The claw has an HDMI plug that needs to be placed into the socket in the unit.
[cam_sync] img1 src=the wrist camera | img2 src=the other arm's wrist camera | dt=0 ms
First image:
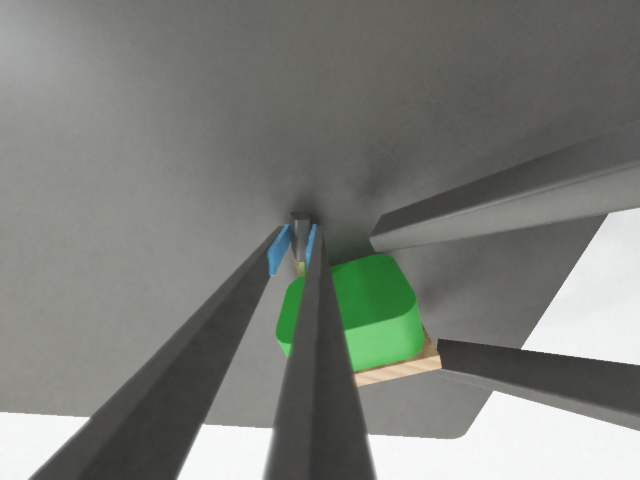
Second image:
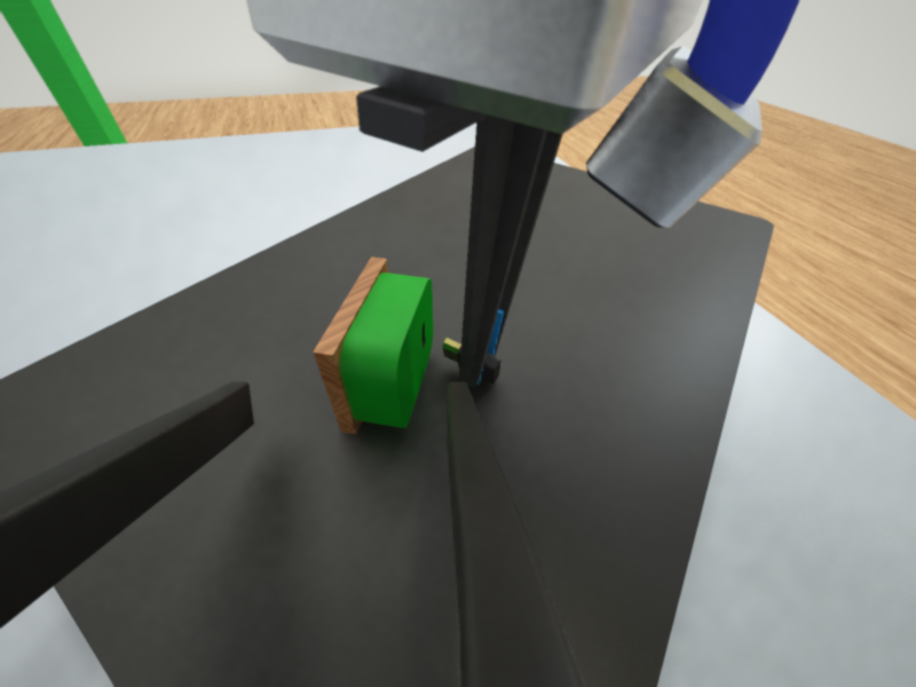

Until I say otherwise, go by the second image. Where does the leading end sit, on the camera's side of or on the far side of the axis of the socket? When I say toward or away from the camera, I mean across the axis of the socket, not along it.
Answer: far side
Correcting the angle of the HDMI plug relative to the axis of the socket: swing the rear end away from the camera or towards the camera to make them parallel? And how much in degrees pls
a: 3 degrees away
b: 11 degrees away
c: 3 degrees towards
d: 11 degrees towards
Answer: b
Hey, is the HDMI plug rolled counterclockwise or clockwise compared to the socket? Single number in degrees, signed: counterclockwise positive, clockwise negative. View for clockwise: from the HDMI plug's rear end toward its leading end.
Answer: 17
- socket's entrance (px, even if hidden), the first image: (320, 297)
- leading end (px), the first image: (301, 270)
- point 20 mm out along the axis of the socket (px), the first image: (305, 260)
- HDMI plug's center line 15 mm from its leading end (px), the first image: (300, 242)
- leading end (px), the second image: (445, 348)
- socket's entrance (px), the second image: (423, 335)
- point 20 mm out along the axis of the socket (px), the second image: (466, 342)
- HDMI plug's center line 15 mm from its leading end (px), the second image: (471, 360)
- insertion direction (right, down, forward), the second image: [-0.98, -0.14, 0.10]
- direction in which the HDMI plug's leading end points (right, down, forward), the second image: [-0.87, -0.40, 0.28]
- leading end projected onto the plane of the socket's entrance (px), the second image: (428, 345)
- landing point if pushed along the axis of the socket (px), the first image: (307, 284)
